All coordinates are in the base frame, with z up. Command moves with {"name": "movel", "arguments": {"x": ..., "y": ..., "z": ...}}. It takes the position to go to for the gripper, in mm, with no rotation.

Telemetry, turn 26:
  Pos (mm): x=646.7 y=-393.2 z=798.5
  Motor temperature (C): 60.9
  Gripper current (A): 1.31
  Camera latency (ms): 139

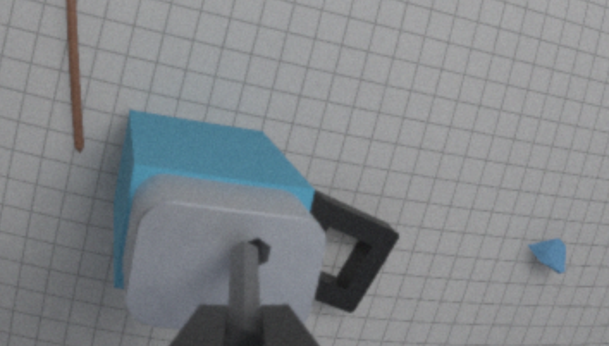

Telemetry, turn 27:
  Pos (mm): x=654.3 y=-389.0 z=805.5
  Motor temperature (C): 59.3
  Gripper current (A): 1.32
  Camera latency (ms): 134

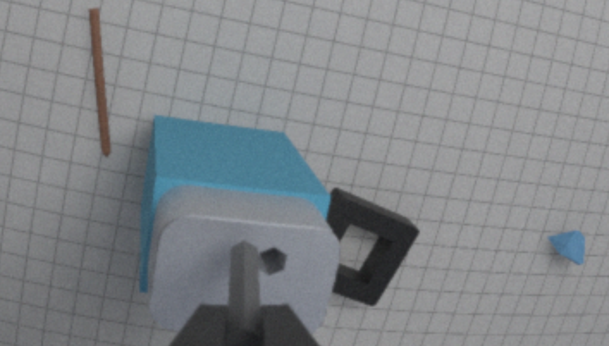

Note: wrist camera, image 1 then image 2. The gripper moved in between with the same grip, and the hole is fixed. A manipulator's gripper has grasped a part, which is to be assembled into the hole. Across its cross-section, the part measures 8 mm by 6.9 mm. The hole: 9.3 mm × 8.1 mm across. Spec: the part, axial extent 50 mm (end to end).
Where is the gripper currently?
x=654.3 y=-389.0 z=805.5
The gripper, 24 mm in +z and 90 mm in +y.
{"name": "movel", "arguments": {"x": 654.3, "y": -299.0, "z": 829.5}}
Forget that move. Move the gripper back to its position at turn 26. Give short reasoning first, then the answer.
Now at x=654.3 y=-389.0 z=805.5
Move by x=-7.6 y=-4.2 z=-7.0
x: 654.3 - 7.6 = 646.7
y: -389.0 - 4.2 = -393.2
z: 805.5 - 7.0 = 798.5
=> {"name": "movel", "arguments": {"x": 646.7, "y": -393.2, "z": 798.5}}
